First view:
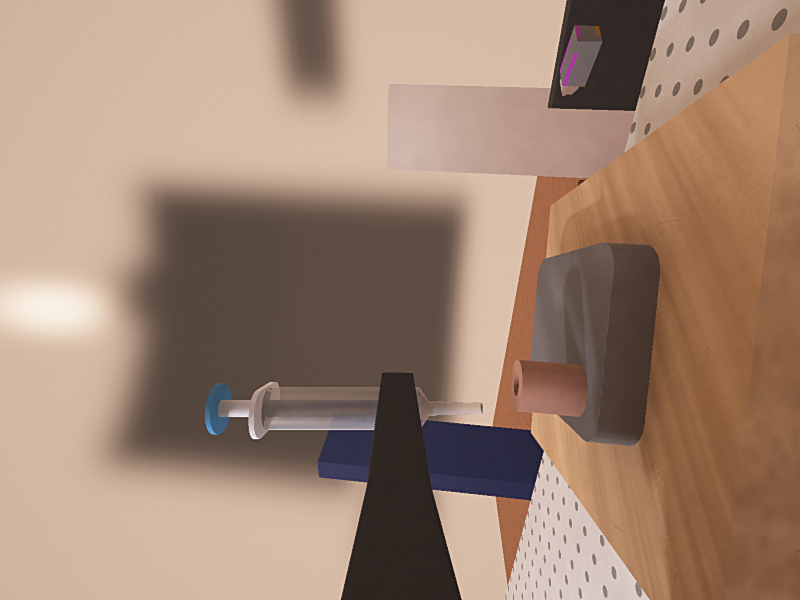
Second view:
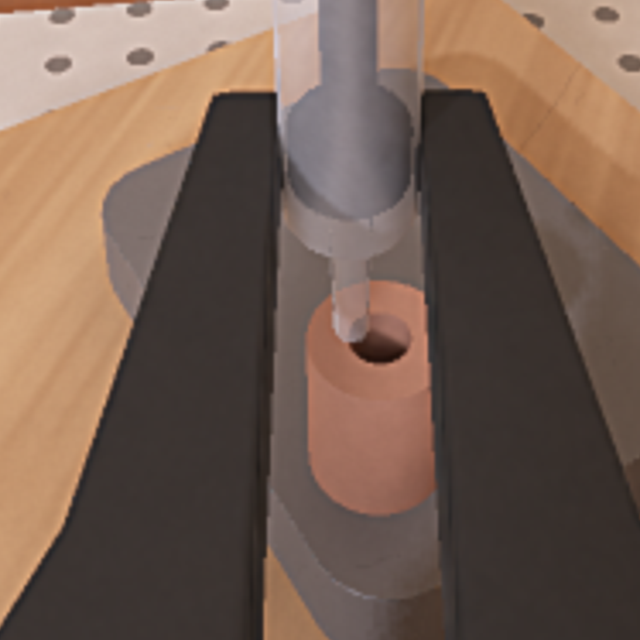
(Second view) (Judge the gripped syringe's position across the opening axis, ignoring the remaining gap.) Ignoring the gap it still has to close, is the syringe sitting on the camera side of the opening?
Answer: Yes
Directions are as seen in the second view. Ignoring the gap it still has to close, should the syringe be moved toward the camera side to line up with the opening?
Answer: No
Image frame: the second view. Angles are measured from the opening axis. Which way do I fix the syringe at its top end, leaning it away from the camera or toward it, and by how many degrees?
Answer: Away from the camera, 7°
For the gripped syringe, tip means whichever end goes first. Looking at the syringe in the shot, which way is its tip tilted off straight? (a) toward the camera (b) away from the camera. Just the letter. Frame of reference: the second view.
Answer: b
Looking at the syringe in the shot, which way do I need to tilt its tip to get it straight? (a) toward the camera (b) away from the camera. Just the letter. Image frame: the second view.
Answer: a
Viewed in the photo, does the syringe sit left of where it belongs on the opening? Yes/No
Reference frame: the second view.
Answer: Yes
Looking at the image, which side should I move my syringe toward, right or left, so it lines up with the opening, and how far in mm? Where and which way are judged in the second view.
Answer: Right, 3 mm
